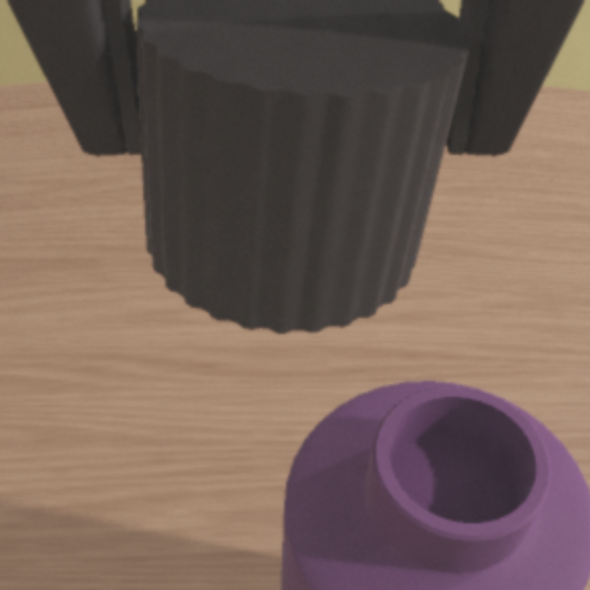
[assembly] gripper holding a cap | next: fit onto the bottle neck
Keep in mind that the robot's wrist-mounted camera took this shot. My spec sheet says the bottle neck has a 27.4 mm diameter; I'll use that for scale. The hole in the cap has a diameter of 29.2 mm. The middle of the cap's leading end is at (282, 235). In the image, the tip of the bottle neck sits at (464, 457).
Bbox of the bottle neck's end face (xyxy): [376, 387, 548, 535]
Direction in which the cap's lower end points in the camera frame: [-0.08, 0.54, 0.84]
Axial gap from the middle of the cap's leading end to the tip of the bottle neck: 29 mm
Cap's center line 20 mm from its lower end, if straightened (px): (285, 106)
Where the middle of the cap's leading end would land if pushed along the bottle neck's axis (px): (278, 373)
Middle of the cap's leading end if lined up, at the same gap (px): (509, 327)
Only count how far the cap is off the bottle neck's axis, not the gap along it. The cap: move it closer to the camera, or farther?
Closer
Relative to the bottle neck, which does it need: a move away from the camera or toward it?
toward
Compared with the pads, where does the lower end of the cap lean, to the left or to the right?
Left
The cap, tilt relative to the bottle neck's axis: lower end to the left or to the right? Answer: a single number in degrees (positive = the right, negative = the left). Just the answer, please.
-3
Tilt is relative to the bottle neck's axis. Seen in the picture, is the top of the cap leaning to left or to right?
right
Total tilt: 3°
